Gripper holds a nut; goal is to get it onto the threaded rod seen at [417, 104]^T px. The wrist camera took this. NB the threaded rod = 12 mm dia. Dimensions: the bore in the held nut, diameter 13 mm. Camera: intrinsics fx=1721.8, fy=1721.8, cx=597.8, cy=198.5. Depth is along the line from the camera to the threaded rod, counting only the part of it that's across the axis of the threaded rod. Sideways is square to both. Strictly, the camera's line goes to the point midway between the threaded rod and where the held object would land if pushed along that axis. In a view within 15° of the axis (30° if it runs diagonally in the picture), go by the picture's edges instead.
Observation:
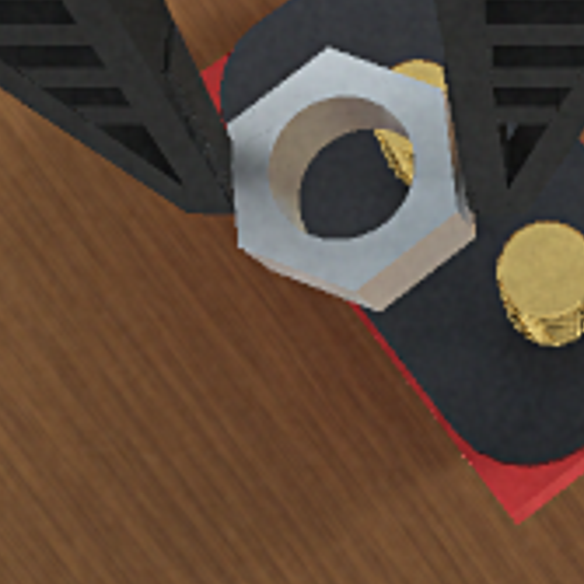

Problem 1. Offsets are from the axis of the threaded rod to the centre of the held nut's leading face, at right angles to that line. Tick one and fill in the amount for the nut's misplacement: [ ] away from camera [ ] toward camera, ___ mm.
Toward camera, 20.5 mm
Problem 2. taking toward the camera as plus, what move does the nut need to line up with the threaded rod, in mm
-20.5 mm
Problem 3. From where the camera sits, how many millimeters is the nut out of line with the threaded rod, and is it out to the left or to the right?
8.4 mm, to the left
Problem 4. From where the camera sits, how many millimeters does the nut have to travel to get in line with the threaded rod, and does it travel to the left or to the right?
8.4 mm, to the right
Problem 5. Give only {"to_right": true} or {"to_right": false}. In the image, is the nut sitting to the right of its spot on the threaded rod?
{"to_right": false}
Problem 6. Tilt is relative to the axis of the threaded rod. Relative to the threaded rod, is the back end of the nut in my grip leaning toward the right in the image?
No
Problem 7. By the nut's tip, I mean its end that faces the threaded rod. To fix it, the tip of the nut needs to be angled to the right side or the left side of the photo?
It needs to be angled to the left side.
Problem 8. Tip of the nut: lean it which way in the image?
Left
